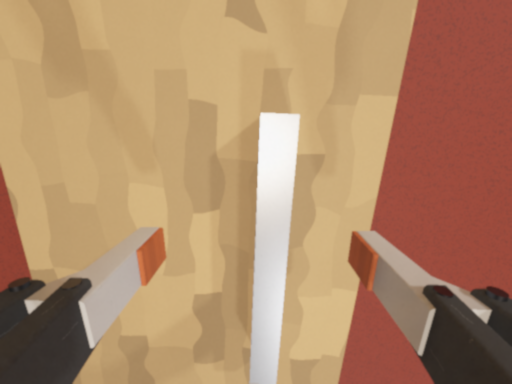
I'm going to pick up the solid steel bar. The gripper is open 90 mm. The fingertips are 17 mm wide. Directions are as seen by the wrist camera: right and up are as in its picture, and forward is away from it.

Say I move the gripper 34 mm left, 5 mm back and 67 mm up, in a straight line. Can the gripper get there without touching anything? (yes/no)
no
